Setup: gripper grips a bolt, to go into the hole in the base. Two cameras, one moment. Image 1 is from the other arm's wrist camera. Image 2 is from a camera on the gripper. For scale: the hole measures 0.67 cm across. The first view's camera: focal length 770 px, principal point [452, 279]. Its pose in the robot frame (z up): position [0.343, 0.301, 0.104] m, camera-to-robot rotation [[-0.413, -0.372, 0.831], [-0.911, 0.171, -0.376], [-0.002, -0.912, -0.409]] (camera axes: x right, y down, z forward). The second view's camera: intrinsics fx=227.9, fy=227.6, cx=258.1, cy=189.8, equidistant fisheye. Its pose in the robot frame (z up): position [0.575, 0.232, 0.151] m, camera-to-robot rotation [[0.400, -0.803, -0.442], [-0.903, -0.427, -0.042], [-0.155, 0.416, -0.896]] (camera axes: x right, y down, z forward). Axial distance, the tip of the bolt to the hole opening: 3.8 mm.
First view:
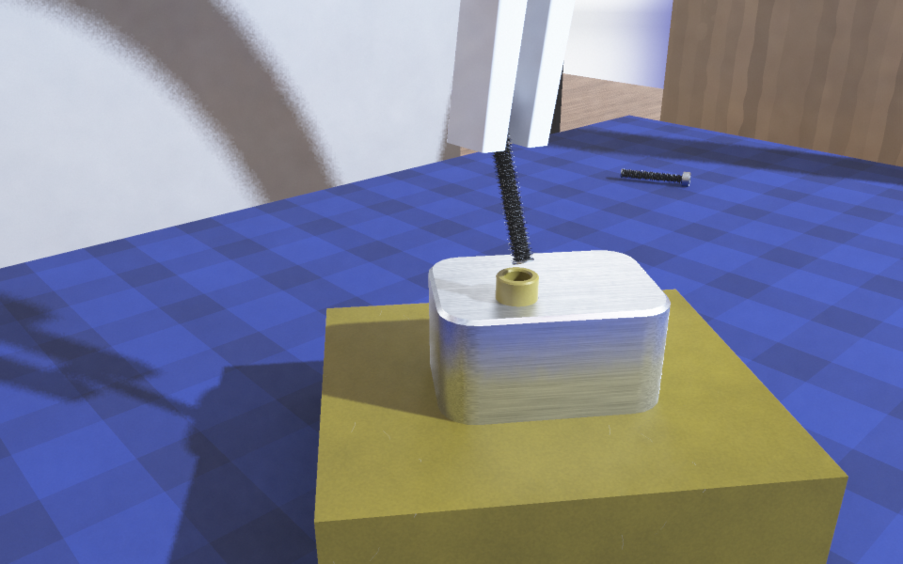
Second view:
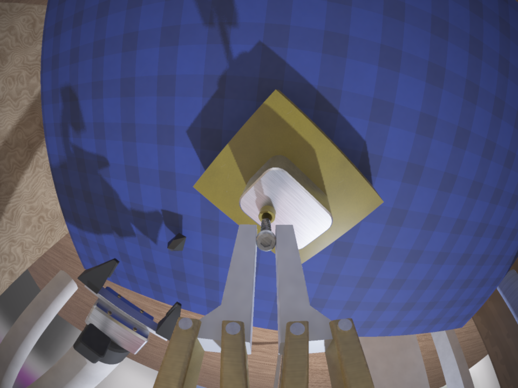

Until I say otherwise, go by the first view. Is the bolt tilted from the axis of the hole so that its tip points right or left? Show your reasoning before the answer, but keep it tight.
Tip at [523, 262]
20 mm back along its center line: [507, 183]
If it were straight, that would be at [526, 185]
The difference has a component of 18.4 px left
At about 4.14 px/mm, that's 18.4 / 4.14 = 4.4 mm
Its rear end leans asin(4.4 / 20) = 13° that way, so its tip points right
So: Right
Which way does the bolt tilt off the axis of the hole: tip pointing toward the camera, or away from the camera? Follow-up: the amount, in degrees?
Toward, 18°
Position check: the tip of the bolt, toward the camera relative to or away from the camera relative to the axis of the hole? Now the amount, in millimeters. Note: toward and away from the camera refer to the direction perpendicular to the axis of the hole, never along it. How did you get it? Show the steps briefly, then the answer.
The first view: tip at [523, 262], hole at [517, 274]
The second view: tip at [265, 222], hole at [266, 217]
Let g be the gap along the axis, d the offset away from the first view's camera, and s the offset to the right in the first view
s ≈ 1.3 mm
In the first view it looks 3.1 mm out along the axis: 0.92 g + 0.4 d = 3.1
In the second view it looks 3.3 mm out along the axis: 0.53 g - 0.61 d + 0.58 s = 3.3
Solving: g = 3.8 mm, d = -0.9 mm
So: Toward, 0.9 mm
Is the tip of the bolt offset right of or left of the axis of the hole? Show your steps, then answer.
Tip at [523, 262], hole at [517, 274]
Gap along the axis ≈ 3.8 mm
Pushed straight in, it lands at [522, 276]
Its miss has a component of 5.1 px right
Scale that way ≈ 4.0 px/mm
Offset = 5.1 / 4.0 = 1.3 mm
So: Right
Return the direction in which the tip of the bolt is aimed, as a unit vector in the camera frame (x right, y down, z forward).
[0.19, 0.98, 0.08]
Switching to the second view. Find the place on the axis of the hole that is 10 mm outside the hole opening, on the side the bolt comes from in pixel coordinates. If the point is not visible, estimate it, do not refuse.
[264, 225]
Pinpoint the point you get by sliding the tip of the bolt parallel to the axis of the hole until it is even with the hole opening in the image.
[266, 219]
